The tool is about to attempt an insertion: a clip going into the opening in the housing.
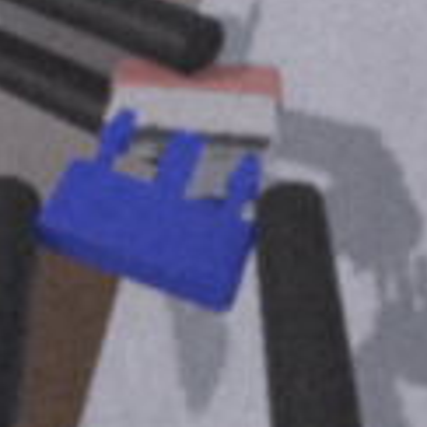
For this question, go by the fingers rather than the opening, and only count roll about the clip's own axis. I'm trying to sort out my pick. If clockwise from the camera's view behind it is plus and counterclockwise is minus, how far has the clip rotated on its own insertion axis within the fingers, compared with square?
10.8°
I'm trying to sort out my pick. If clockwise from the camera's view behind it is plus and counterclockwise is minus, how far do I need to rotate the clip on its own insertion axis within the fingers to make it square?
-10.8°
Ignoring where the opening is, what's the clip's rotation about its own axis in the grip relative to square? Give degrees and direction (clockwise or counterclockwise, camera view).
10.8° clockwise
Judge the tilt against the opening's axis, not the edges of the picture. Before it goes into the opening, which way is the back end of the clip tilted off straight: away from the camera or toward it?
The back end is tilted 15.2° away from the camera.
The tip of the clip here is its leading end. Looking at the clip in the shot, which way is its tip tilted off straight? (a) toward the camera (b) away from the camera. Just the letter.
a
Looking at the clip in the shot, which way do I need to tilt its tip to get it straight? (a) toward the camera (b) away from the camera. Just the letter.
b
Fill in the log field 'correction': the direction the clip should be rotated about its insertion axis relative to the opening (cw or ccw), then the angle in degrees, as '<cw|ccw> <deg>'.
ccw 13.1
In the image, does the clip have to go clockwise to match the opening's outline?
No.
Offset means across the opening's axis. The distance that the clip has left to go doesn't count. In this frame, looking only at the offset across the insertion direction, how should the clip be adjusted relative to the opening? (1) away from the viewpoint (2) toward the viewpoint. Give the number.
1
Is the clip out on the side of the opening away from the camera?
No
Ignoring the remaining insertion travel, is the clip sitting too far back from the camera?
No.
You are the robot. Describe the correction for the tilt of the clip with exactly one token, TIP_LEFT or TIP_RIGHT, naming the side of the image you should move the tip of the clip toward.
TIP_LEFT
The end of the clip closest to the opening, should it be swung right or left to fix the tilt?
It should be swung left.
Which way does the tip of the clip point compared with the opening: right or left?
Right
